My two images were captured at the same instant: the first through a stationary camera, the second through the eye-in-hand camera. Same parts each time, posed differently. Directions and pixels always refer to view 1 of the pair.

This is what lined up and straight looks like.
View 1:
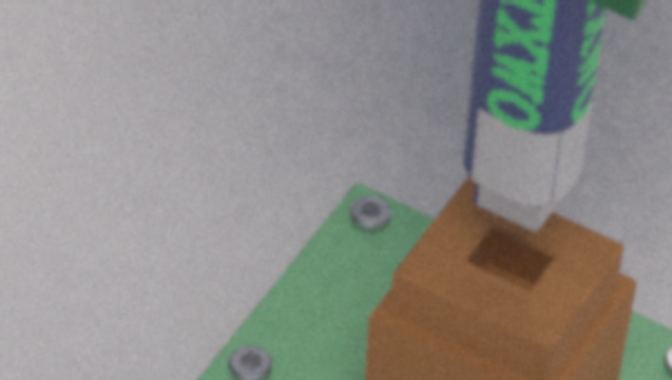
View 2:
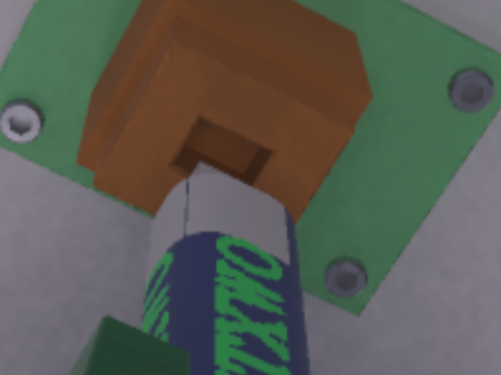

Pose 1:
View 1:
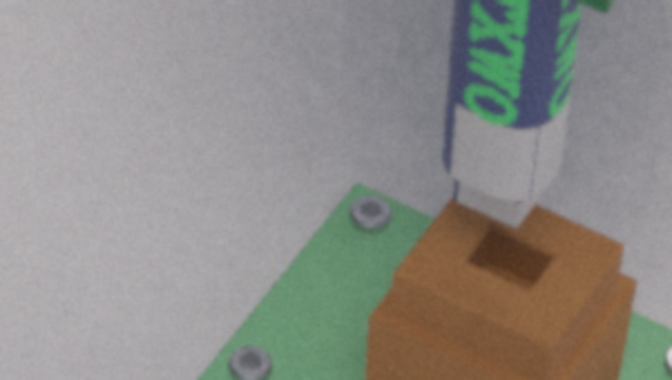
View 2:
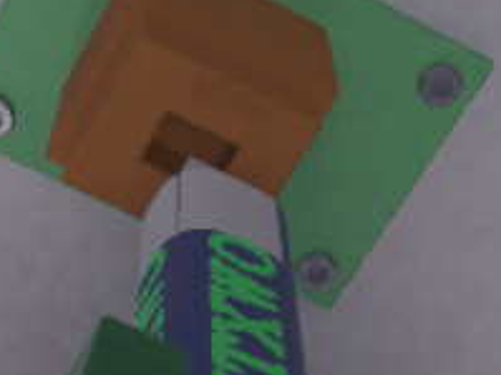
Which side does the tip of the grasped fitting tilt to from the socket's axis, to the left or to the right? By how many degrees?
Right, 1°

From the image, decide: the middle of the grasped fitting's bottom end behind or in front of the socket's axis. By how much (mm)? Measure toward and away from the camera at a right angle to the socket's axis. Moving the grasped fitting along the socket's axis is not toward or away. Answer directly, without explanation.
In front, 0.7 mm

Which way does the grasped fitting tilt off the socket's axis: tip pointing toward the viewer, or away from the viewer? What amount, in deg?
0°

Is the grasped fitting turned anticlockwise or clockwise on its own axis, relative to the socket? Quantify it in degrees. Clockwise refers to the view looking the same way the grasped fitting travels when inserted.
0°

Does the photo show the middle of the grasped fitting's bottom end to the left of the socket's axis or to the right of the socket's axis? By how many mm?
Left, 2.5 mm
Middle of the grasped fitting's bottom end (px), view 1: (497, 198)
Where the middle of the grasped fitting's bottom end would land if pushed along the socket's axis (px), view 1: (490, 258)
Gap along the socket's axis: 11.4 mm

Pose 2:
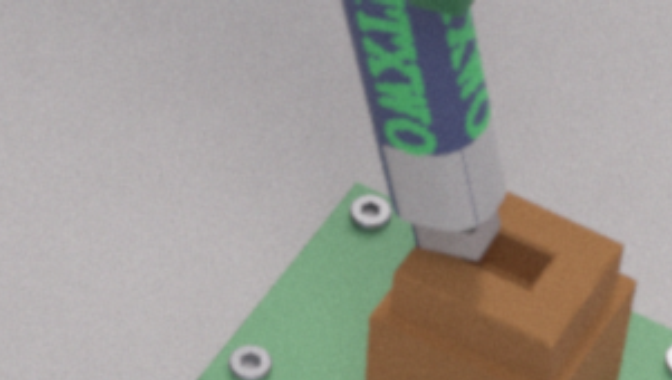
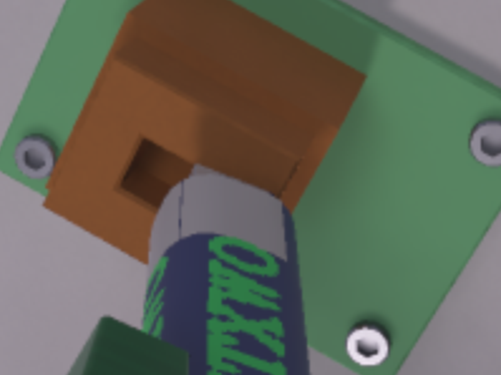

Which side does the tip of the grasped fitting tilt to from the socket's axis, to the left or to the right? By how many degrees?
Right, 14°

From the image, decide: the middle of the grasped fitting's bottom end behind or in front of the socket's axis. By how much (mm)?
Behind, 0.4 mm

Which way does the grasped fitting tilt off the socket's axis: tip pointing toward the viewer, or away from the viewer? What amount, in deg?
Toward, 5°

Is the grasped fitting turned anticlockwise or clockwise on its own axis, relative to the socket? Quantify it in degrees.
Anticlockwise, 2°

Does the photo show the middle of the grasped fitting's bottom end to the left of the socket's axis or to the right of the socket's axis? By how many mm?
Left, 6.8 mm
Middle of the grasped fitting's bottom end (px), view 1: (458, 237)
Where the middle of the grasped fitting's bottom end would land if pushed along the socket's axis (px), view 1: (457, 248)
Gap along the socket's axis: 2.1 mm

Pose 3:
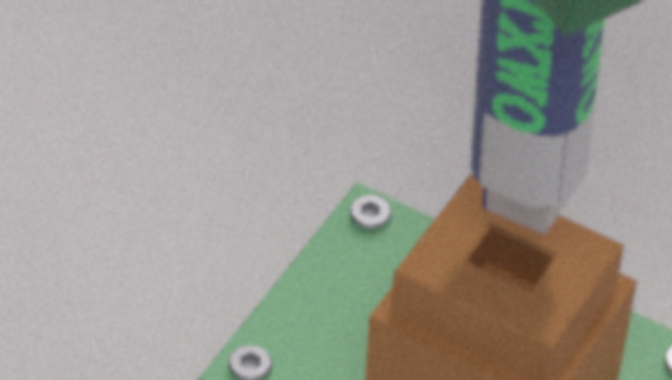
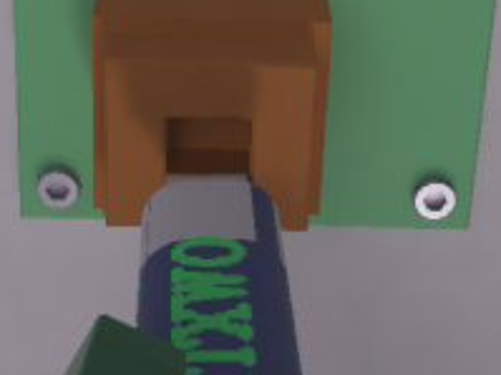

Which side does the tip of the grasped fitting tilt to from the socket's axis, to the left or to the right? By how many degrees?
Right, 2°

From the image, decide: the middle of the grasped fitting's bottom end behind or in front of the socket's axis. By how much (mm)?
Behind, 2.9 mm

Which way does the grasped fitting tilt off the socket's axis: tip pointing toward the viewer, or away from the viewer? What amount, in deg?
Toward, 1°

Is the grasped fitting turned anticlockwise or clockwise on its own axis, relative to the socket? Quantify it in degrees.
Anticlockwise, 1°

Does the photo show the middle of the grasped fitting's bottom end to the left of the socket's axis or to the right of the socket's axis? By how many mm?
Right, 1.0 mm
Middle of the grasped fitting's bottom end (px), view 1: (525, 205)
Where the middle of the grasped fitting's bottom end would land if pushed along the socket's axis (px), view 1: (520, 241)
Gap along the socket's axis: 6.8 mm
